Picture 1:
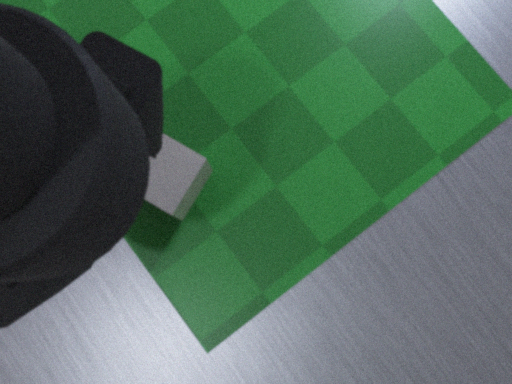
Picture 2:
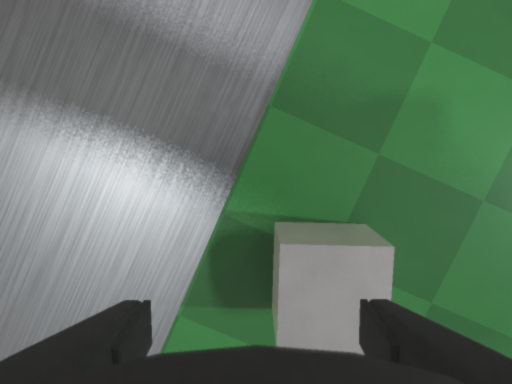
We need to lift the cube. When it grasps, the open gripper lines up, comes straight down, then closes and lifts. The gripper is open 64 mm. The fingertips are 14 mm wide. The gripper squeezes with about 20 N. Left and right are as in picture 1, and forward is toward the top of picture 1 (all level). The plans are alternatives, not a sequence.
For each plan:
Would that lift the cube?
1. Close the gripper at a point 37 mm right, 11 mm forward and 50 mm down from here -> Yes
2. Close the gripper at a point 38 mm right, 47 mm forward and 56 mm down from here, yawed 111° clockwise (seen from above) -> No
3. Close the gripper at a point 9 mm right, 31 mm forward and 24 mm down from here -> No
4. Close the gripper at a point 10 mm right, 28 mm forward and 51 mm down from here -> Yes
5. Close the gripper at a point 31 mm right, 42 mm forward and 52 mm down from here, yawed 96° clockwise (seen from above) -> Yes
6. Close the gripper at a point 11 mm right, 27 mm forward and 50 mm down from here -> Yes
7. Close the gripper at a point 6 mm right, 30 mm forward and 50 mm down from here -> Yes
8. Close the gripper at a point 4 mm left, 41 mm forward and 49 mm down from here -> No
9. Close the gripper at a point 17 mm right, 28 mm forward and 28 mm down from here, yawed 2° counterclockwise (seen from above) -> No
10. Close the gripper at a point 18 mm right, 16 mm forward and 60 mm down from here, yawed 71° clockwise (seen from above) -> Yes
